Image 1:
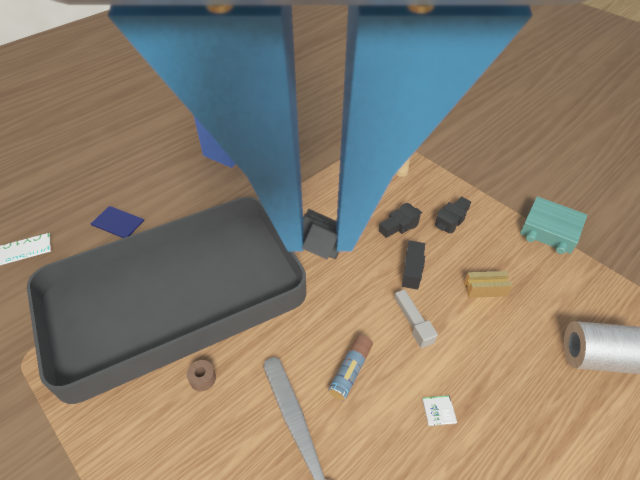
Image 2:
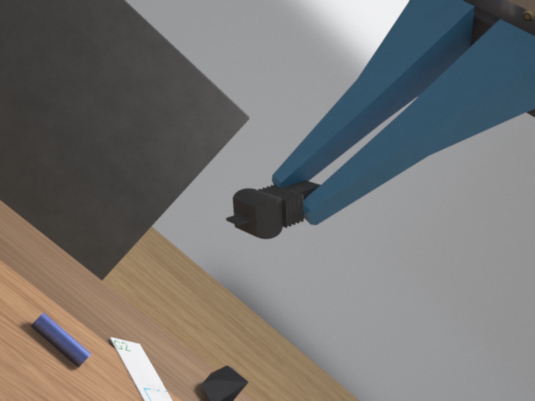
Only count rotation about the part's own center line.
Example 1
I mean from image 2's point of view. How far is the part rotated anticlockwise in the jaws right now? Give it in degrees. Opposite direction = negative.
+24
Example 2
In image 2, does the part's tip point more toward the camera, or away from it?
Toward
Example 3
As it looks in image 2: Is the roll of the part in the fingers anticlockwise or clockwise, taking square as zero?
Anticlockwise
